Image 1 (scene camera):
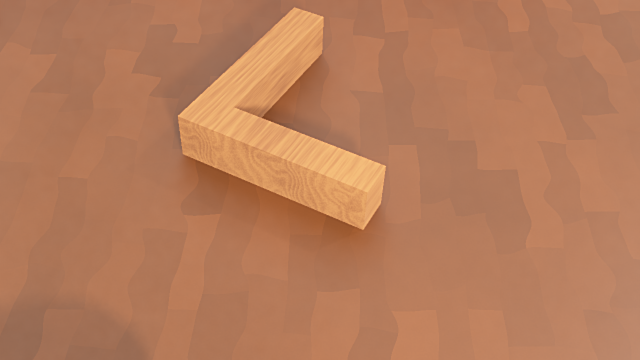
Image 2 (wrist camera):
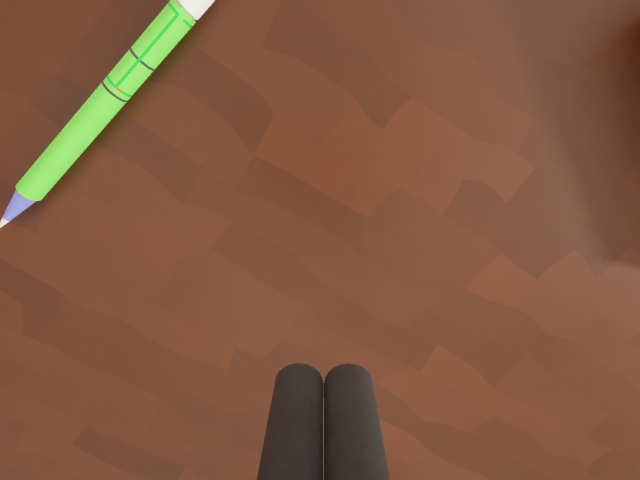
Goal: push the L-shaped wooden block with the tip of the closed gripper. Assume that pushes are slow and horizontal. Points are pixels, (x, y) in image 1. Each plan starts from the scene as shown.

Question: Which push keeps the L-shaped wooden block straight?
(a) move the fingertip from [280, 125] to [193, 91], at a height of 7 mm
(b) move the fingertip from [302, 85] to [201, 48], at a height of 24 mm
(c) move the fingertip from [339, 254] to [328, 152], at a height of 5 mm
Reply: (a)

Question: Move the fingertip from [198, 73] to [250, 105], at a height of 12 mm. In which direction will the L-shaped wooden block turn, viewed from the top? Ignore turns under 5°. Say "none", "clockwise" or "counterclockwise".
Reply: none

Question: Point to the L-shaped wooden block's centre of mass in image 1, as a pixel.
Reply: [272, 114]

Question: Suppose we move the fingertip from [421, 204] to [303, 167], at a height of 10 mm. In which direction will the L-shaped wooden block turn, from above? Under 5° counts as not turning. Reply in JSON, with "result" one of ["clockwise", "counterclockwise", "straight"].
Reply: {"result": "clockwise"}

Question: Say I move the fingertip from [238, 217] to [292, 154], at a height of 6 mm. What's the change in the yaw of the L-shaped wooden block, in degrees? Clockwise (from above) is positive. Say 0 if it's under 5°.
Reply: -13

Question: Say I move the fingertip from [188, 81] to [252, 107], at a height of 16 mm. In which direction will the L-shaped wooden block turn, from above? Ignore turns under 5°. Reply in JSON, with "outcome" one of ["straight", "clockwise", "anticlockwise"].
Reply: {"outcome": "straight"}

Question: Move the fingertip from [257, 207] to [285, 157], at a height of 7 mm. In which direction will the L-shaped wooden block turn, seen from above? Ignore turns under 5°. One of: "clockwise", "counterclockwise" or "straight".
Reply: counterclockwise

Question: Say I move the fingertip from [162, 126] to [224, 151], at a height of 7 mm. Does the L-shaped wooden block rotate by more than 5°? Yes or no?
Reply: Yes

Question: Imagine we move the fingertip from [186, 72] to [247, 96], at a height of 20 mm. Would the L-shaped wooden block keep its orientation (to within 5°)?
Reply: Yes.

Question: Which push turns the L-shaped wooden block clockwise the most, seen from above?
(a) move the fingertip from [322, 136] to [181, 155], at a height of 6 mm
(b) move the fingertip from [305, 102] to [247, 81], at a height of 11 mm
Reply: (a)
